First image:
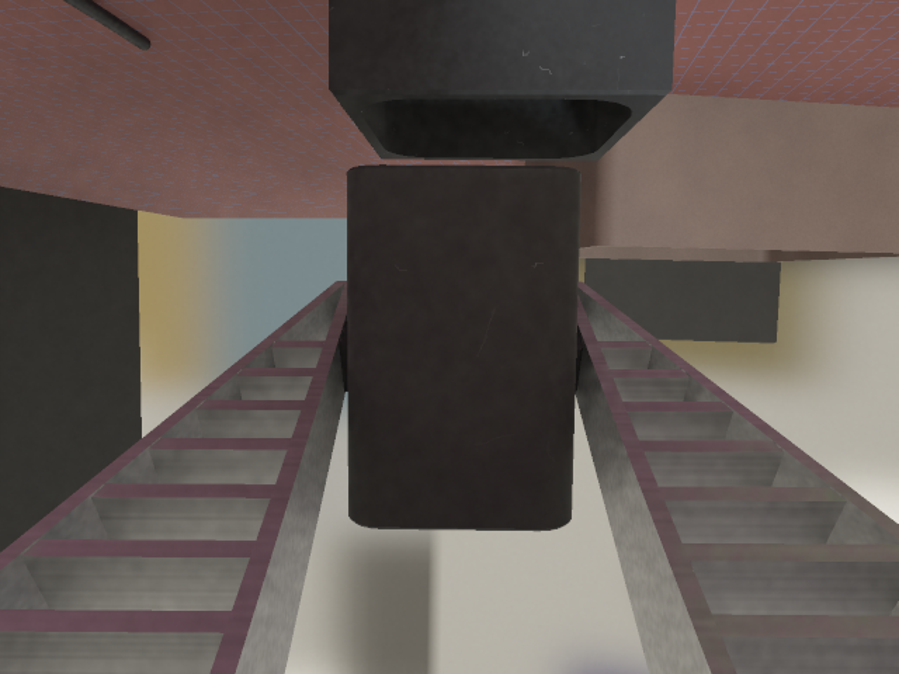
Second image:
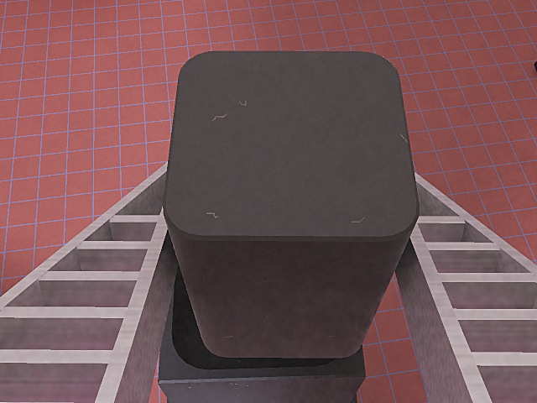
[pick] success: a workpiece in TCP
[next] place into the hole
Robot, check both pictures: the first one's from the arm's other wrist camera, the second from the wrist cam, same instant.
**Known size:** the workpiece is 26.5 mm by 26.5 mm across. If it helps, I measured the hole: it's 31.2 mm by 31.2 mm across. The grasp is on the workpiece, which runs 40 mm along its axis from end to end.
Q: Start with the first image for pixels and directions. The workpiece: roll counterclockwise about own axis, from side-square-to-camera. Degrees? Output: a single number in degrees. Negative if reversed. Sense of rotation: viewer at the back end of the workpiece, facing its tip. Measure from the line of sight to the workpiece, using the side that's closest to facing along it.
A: -1

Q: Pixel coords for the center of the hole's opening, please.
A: (492, 134)

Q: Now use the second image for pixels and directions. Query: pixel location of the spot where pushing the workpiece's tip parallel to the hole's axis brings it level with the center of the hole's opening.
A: (281, 296)

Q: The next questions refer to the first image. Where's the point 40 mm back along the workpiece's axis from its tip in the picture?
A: (458, 487)

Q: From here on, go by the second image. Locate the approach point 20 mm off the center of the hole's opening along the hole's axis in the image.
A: (259, 230)

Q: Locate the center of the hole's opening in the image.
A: (259, 282)

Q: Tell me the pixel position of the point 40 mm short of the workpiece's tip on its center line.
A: (289, 134)

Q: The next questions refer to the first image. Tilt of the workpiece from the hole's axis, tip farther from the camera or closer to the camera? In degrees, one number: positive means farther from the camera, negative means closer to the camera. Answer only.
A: -1

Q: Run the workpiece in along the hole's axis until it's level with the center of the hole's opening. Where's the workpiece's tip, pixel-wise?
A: (462, 129)

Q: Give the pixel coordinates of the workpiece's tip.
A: (461, 182)

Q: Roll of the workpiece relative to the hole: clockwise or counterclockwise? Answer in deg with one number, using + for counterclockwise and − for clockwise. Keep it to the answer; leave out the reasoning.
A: -2

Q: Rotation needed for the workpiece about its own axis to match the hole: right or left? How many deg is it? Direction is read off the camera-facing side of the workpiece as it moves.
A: Left, 2°

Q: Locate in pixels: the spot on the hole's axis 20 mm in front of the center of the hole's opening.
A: (488, 287)

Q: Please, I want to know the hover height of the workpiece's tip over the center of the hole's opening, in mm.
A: 6.7 mm

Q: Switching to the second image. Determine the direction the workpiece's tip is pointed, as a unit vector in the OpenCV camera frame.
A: [0.00, 0.53, 0.85]

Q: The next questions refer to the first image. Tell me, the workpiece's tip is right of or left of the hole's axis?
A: Left

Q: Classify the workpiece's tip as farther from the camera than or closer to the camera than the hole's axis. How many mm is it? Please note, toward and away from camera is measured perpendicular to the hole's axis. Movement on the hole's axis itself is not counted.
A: Closer, 2.8 mm

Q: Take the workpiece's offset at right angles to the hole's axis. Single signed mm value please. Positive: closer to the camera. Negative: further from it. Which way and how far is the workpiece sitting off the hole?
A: 2.8

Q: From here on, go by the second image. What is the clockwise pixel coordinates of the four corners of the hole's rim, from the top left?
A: (178, 210), (336, 206), (353, 365), (169, 371)

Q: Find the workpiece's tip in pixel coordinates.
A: (282, 281)

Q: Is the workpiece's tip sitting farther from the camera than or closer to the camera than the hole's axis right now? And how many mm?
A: Closer, 2.6 mm
